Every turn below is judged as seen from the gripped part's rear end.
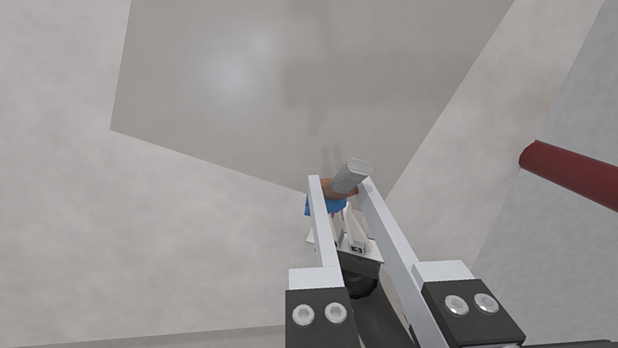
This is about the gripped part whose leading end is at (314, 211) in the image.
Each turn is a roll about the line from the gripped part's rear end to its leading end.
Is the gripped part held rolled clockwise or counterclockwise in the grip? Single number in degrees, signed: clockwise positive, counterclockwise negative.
13
